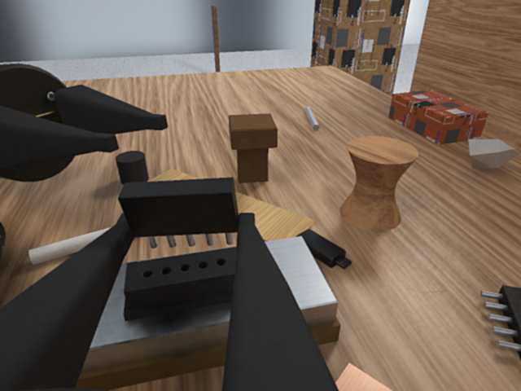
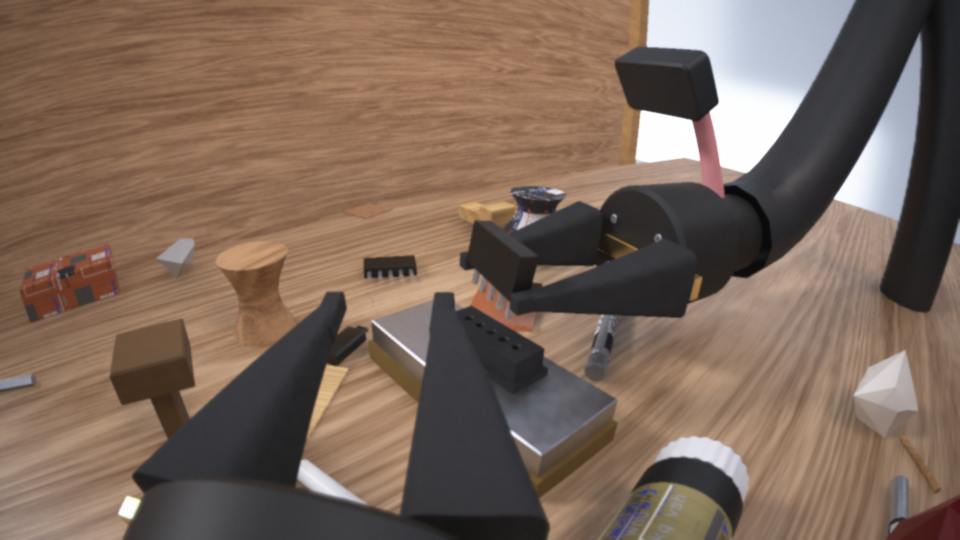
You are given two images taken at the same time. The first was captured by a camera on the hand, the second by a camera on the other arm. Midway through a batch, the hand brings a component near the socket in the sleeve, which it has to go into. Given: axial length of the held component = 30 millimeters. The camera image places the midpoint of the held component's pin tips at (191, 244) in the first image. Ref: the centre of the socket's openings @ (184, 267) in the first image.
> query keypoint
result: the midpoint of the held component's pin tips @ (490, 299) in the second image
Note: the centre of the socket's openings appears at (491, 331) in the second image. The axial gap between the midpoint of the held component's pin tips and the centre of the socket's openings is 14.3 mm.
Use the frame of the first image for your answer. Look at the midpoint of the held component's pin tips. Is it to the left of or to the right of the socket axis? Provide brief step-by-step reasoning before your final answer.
Bottom at (191, 244), socket at (184, 267)
Gap along the axis ≈ 14.3 mm
Pushed straight in, it lands at (195, 269)
Its miss has a component of 10.0 px right
Scale that way ≈ 2.33 px/mm
Offset = 10.0 / 2.33 = 4.3 mm
So: right

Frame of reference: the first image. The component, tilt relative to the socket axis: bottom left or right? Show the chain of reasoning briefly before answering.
Bottom at (191, 244)
30 mm back along its center line: (176, 187)
If it were straight, that would be at (184, 181)
The difference has a component of 8.1 px left
At about 2.77 px/mm, that's 8.1 / 2.77 = 2.9 mm
Its top leans asin(2.9 / 30) = 6° that way, so its bottom points right
So: right

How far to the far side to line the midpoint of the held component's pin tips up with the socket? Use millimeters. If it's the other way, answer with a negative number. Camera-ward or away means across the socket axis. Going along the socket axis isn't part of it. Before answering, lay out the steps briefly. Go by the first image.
The first image: bottom at (191, 244), socket at (184, 267)
The second image: bottom at (490, 299), socket at (491, 331)
Let g be the gap along the axis, d the offset away from the first image's camera, and s the offset to the right in the first image
s ≈ 4.3 mm
In the first image it looks 9.0 mm out along the axis: 0.75 g + 0.66 d - 0.01 s = 9.0
In the second image it looks 14.7 mm out along the axis: 0.85 g - 0.37 d + 0.37 s = 14.7
Solving: g = 14.3 mm, d = -2.6 mm
So: 2.6

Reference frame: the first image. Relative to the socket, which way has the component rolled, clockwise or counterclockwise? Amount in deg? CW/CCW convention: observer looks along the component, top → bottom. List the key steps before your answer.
Across its bottom, its midline runs from (150, 245) to (233, 242)
Matched to the socket, that would run from (149, 253) to (233, 235)
So it's rolled about 13° clockwise
So: 13° clockwise

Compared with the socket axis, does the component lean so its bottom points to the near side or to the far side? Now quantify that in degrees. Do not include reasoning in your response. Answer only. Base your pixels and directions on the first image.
7° to the far side

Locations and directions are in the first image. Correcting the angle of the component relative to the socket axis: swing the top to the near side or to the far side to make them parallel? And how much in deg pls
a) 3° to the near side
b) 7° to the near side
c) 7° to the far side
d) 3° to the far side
c
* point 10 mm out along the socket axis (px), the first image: (182, 249)
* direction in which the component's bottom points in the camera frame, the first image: [0.06, 0.77, 0.64]
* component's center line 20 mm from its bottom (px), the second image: (499, 259)
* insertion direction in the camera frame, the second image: [-0.03, 0.91, 0.41]
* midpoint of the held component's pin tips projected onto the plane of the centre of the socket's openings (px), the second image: (489, 326)

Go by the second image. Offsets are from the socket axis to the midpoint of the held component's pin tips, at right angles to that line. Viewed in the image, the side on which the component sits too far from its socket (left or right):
Left
